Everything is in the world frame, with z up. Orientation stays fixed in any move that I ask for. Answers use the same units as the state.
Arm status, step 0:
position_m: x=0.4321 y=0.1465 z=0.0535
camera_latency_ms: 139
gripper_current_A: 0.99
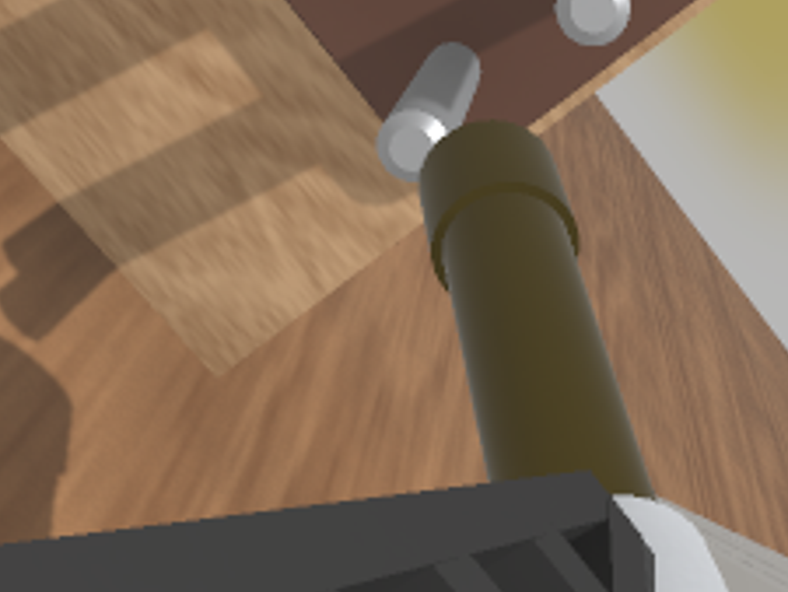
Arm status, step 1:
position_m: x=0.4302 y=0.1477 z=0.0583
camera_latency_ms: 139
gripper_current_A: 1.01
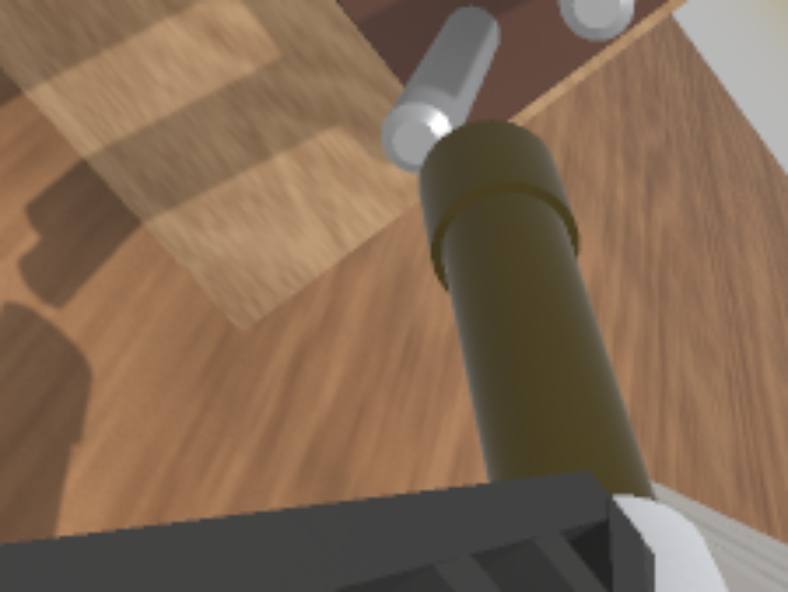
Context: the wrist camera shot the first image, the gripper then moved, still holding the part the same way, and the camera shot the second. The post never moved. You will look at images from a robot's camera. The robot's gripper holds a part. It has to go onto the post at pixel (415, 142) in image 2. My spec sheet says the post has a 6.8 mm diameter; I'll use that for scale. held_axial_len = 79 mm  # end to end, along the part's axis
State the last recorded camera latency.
139 ms

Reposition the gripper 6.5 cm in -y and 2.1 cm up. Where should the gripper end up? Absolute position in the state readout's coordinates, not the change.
x=0.4302 y=0.0827 z=0.0793
